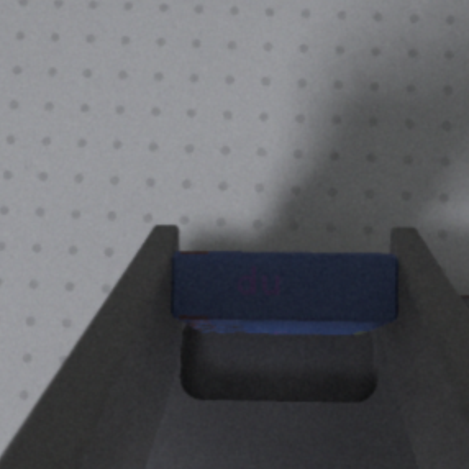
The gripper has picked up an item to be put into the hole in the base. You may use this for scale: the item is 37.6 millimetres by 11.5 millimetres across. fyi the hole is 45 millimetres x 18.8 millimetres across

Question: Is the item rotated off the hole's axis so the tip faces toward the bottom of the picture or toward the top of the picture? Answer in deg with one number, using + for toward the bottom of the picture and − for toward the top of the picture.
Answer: 0

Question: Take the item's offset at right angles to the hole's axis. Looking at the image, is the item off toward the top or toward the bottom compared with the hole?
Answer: It's off toward the top of the image.

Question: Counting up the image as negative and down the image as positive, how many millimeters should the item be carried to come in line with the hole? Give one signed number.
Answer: +11 mm

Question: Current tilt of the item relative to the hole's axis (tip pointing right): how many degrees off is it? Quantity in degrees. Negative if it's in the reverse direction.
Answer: 0
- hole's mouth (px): [278, 359]
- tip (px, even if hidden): [281, 308]
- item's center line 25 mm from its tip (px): [282, 300]
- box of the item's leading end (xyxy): [200, 284, 362, 331]
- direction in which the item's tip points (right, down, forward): [0.04, 0.13, 0.99]

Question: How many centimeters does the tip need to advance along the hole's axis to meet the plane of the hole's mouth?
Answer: Can't tell exactly from nearly end-on: roughly 0.2 to 2.7 cm. A side view would help.
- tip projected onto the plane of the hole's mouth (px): [281, 309]
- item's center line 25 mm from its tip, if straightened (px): [281, 300]
